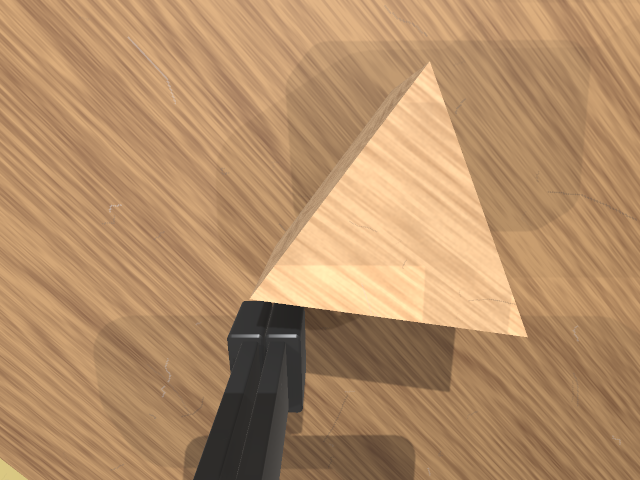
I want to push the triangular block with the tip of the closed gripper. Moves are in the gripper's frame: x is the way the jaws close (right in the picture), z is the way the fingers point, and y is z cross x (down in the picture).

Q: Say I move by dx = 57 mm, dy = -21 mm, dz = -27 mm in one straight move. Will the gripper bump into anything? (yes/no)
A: yes

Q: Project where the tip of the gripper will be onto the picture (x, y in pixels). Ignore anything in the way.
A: [557, 320]

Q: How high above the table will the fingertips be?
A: 45 mm
